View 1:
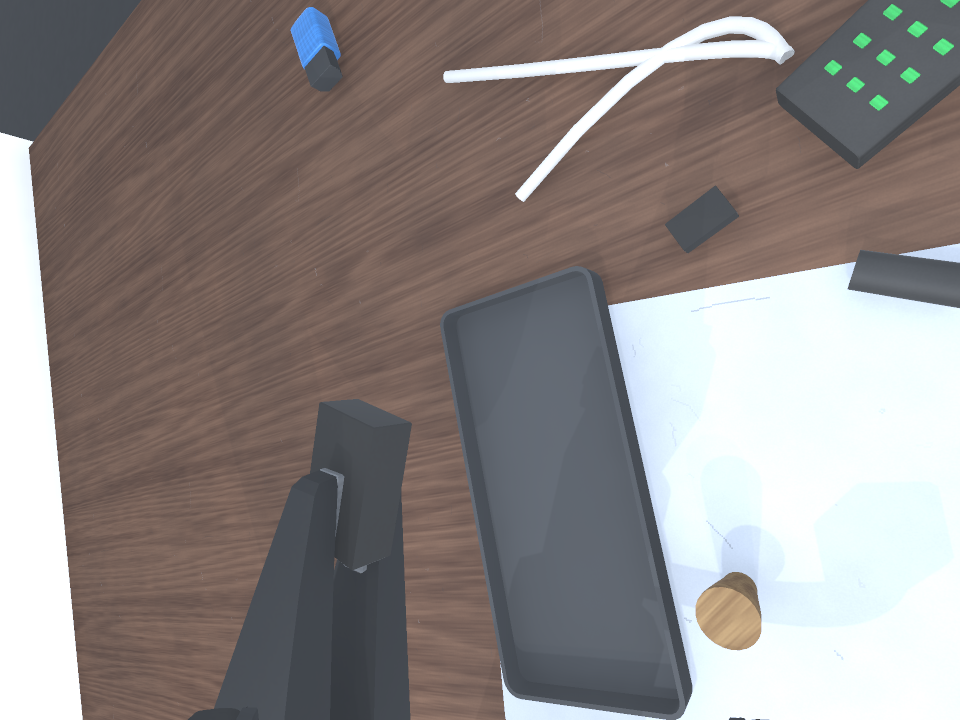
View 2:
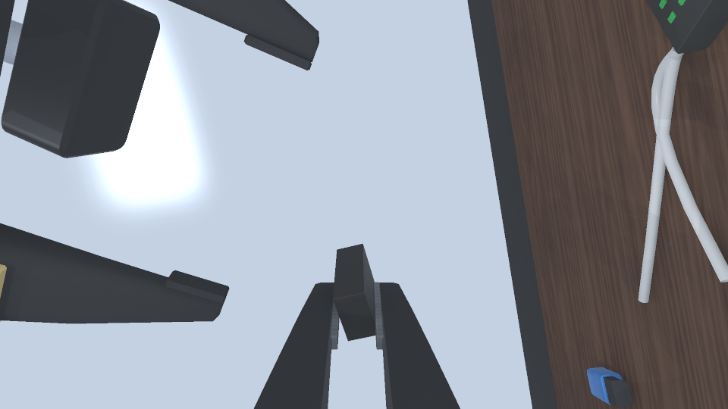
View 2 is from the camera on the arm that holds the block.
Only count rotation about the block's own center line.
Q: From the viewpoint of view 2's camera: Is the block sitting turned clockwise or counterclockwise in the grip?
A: counterclockwise
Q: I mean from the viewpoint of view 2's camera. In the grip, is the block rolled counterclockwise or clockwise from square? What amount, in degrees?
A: 15 deg counterclockwise
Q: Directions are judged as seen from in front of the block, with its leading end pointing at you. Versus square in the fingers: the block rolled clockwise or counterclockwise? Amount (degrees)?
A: 15 deg clockwise
